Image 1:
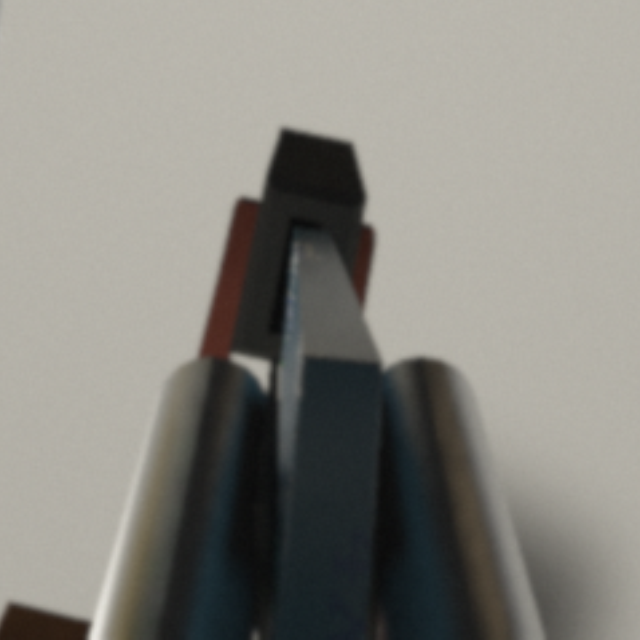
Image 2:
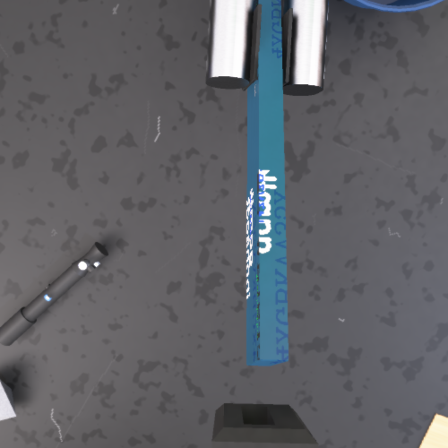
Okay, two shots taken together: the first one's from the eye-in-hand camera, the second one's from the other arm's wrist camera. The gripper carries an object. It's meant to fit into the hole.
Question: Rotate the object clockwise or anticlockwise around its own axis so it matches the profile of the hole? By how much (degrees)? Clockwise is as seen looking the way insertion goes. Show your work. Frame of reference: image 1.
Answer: Across its leading end, its midline runs from (288, 292) to (323, 295)
Matched to the hole, that would run from (289, 290) to (322, 297)
So it's rolled about 6° anticlockwise
=> 6° clockwise
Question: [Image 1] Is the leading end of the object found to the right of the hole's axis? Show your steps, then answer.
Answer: Leading end at (305, 294), hole at (295, 277)
Gap along the axis ≈ 10.0 mm
Pushed straight in, it lands at (306, 275)
Its miss has a component of 11.4 px to the right
Scale that way ≈ 5.81 px/mm
Offset = 11.4 / 5.81 = 2.0 mm
=> yes
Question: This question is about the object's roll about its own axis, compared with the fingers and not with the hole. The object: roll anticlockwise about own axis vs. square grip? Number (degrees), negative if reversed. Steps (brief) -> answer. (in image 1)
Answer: Across its leading end, its midline runs from (288, 292) to (323, 295)
Square in the fingers, that would run from (288, 294) to (323, 293)
So it's rolled about 6° clockwise
=> -6
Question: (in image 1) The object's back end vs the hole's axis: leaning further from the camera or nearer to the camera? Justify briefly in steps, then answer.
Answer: If it were straight, the object would be seen about 17° from end-on
It's seen about 8° from end-on
Its back end leans 17 - 8 = 9° nearer to the camera, so its leading end points further from the camera
=> nearer
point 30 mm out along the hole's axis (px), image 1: (289, 343)
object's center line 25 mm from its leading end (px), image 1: (309, 324)
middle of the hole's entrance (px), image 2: (256, 414)
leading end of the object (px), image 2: (265, 363)
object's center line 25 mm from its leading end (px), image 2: (264, 247)
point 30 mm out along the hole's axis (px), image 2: (257, 266)
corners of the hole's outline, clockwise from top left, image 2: (241, 406), (267, 406), (275, 425), (243, 424)
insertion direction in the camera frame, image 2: [-0.02, 0.98, -0.17]
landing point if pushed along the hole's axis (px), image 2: (265, 414)
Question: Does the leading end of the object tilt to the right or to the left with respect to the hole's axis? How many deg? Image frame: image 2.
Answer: 0°
